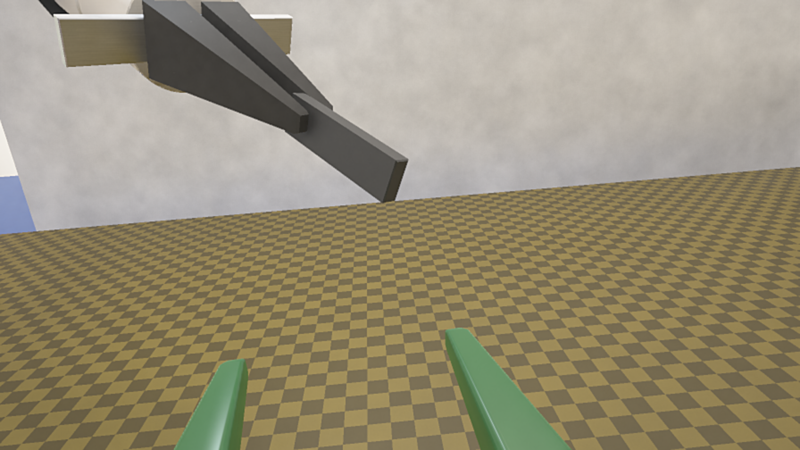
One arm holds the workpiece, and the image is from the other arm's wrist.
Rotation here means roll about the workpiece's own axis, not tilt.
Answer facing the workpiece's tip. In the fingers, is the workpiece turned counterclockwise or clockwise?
clockwise
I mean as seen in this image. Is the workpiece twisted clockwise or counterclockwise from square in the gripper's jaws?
clockwise
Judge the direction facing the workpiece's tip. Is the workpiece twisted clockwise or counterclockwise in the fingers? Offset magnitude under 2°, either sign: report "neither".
clockwise
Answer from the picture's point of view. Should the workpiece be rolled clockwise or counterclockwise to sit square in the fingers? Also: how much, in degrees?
9° counterclockwise
